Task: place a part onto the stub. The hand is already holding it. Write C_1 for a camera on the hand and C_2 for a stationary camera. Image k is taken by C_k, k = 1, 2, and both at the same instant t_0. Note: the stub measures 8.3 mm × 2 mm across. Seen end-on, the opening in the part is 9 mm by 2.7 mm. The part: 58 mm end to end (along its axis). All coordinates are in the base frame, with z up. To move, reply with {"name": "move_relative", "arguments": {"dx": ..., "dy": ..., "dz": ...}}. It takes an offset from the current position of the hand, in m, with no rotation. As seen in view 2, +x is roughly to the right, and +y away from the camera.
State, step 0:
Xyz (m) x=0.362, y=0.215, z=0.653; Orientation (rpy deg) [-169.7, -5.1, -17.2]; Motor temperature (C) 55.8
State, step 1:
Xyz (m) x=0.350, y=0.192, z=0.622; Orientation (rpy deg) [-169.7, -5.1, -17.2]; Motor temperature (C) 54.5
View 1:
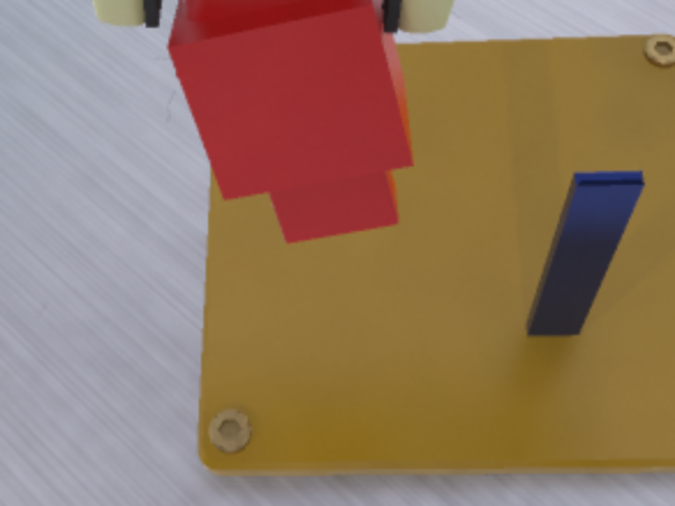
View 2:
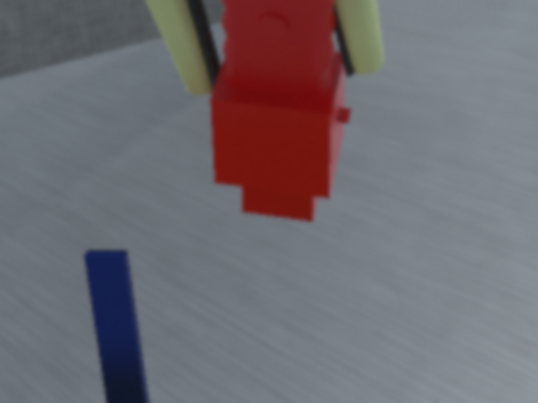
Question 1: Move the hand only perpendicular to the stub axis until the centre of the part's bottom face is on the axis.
{"name": "move_relative", "arguments": {"dx": -0.034, "dy": 0.002, "dz": 0.000}}
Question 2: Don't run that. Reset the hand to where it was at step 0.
{"name": "move_relative", "arguments": {"dx": 0.012, "dy": 0.023, "dz": 0.031}}
